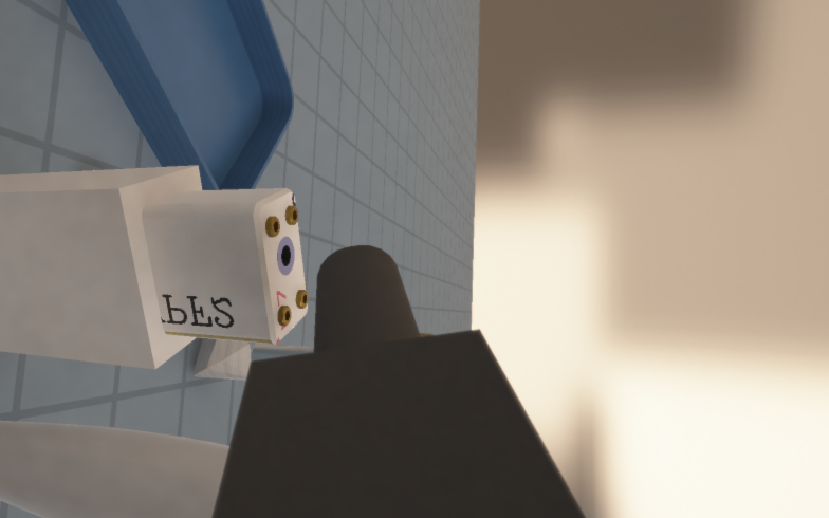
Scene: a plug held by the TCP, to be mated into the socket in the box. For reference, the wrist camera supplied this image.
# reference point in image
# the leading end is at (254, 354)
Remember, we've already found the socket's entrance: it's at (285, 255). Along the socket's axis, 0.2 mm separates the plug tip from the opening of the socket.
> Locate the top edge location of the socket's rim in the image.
(286, 245)
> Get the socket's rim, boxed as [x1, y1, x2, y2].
[281, 245, 290, 266]
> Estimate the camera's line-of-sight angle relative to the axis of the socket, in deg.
64
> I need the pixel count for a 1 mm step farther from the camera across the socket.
2.2
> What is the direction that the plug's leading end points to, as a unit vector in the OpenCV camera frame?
[-0.92, 0.03, 0.39]
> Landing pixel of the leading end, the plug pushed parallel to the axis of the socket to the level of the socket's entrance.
(253, 354)
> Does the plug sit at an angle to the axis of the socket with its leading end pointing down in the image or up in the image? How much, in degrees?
2° down
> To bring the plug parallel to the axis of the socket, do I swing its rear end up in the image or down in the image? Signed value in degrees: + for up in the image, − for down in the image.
-2
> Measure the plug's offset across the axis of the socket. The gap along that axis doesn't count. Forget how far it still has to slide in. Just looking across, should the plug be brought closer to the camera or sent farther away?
farther away
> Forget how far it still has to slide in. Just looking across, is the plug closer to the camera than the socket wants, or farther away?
closer
